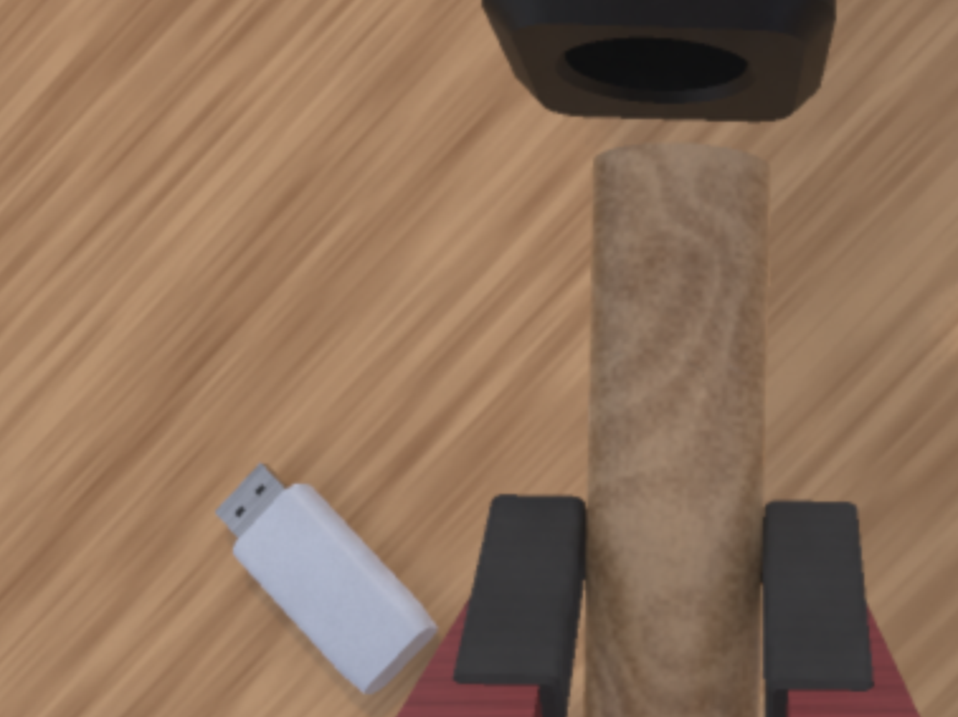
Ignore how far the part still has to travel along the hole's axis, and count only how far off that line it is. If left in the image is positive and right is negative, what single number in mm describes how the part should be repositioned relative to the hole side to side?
+2.4 mm
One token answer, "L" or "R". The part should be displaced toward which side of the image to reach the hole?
L
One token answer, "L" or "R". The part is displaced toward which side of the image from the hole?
R
